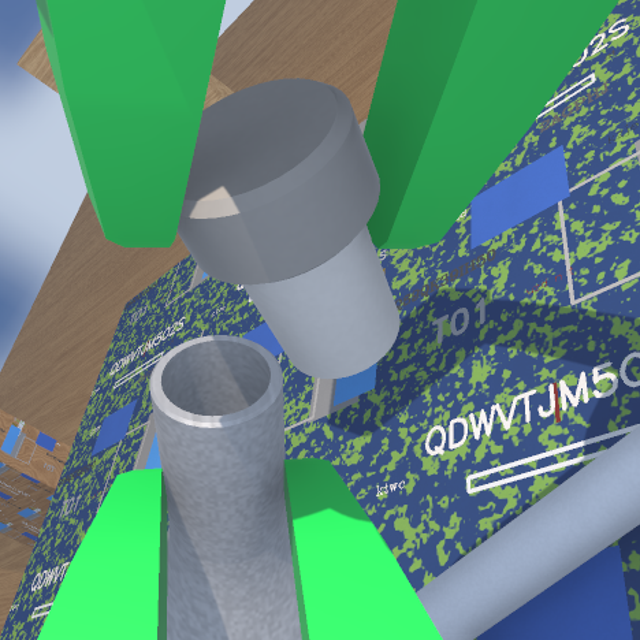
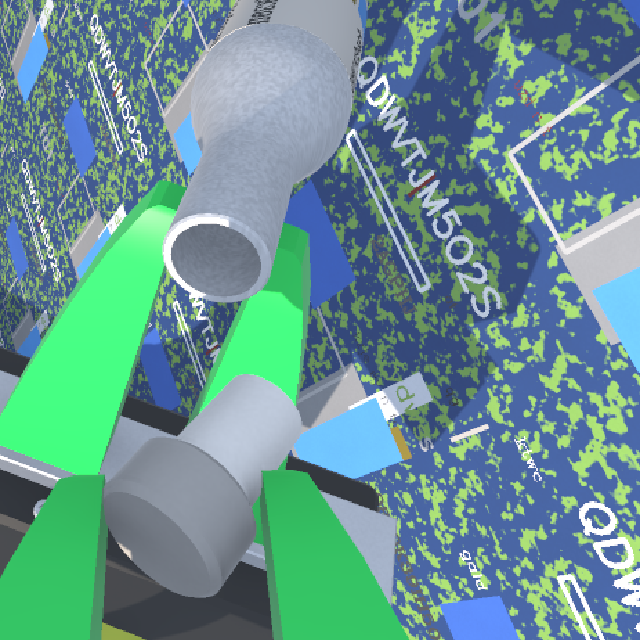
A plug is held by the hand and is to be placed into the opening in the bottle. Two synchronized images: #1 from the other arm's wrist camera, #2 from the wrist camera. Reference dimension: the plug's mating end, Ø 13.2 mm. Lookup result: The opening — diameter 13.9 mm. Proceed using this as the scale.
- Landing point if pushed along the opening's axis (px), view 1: x=338, y=430
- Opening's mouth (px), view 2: x=215, y=261
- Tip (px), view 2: x=263, y=409
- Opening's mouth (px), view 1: x=215, y=375
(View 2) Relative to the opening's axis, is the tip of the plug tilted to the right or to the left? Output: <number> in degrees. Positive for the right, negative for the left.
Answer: 21.2
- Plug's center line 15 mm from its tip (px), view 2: x=205, y=481
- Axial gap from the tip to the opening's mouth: 14.6 mm
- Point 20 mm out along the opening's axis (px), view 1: x=204, y=243
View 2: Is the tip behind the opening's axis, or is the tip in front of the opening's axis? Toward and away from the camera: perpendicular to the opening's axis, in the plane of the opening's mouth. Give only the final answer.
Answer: Behind
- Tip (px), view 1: x=341, y=330
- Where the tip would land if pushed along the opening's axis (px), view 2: x=279, y=339
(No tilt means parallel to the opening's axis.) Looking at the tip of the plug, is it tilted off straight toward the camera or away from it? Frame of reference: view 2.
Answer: Toward
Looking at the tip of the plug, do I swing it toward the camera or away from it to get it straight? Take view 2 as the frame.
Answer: Away
